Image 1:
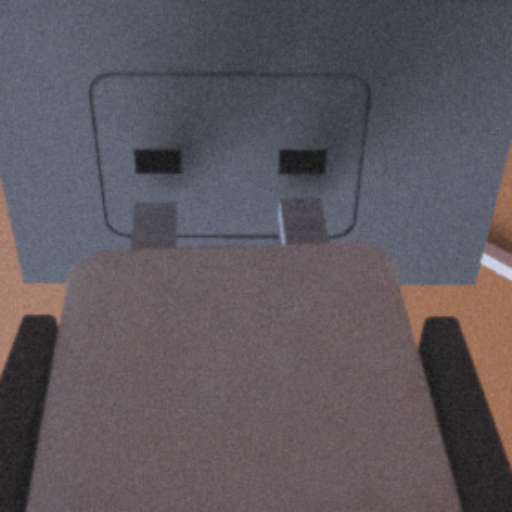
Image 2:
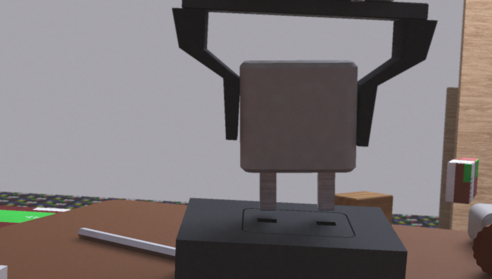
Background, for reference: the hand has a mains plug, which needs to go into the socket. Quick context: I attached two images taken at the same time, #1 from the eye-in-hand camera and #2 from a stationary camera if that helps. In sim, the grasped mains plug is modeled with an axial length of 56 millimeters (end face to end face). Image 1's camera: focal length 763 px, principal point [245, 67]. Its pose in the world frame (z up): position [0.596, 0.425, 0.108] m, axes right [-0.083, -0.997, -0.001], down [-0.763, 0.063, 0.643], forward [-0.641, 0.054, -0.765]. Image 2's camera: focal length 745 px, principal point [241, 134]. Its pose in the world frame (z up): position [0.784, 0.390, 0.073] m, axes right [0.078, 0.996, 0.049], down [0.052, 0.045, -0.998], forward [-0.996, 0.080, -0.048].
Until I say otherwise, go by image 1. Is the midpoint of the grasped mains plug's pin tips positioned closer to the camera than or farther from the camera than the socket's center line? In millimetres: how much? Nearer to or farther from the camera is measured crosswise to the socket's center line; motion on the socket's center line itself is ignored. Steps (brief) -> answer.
Image 1: tip at [228, 207], socket at [230, 161]
Image 2: tip at [296, 209], socket at [296, 222]
Let g be the gap along the axis, d the offset away from image 1's camera, and s the offset to the right in image 1
s ≈ -0.2 mm
In image 1 it looks 7.0 mm out along the axis: 0.64 g + 0.77 d = 7.0
In image 2 it looks 4.6 mm out along the axis: 0.96 g + 0.28 d - 0.01 s = 4.6
Solving: g = 2.8 mm, d = 6.7 mm
So: 6.7 mm farther
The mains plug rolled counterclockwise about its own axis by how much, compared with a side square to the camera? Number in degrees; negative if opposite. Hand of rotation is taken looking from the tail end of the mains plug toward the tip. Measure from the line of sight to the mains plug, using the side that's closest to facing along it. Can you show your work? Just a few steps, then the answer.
Across its tip, its midline runs from [135, 210] to [319, 204]
Square to the camera, that would run from [136, 212] to [319, 202]
So it's rolled about 2° clockwise
So: -2
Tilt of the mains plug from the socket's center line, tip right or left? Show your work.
Tip at [228, 207]
30 mm back along its center line: [236, 383]
If it were straight, that would be at [223, 380]
The difference has a component of 13.1 px right
At about 8.22 px/mm, that's 13.1 / 8.22 = 1.6 mm
Its tail end leans asin(1.6 / 30) = 3° that way, so its tip points left
So: Left
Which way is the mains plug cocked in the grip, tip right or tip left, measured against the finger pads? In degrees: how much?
3° left
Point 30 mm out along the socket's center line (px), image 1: [226, 324]
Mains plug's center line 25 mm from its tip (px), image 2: [297, 144]
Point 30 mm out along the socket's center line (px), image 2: [301, 142]
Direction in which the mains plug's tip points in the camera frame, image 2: [0.01, 0.99, 0.15]
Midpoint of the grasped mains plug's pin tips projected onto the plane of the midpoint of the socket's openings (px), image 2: [296, 217]
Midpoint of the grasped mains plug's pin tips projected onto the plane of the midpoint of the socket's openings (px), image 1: [228, 194]
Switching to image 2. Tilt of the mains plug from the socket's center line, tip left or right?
Right
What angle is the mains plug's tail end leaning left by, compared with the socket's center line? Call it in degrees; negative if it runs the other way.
3
